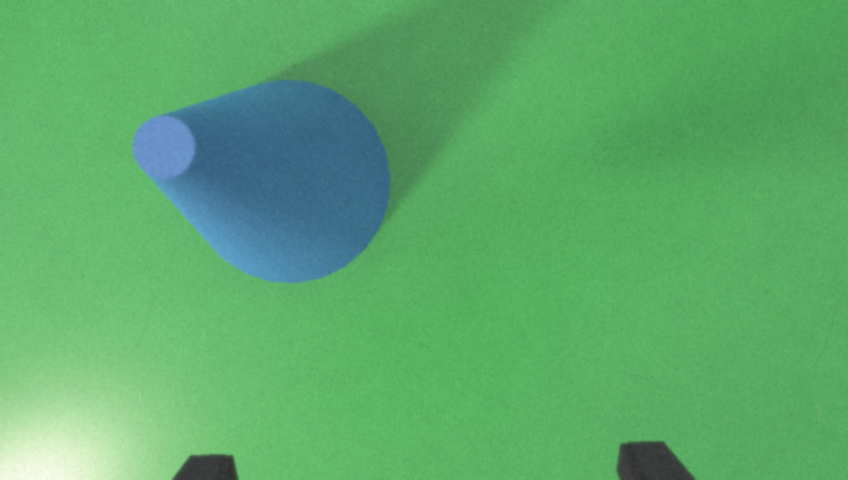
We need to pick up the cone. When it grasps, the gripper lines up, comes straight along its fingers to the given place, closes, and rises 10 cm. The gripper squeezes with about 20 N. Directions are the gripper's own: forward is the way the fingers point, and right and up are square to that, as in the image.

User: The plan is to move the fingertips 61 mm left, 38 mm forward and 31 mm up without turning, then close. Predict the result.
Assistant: A finger hits the cone on the way in.

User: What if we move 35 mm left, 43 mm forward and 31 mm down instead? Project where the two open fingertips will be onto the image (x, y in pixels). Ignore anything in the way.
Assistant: (143, 427) and (382, 420)

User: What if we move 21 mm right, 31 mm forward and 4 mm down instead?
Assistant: (398, 351) and (682, 342)

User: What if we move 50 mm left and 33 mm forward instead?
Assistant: (6, 334) and (291, 326)

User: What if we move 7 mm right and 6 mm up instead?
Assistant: (281, 434) and (672, 423)
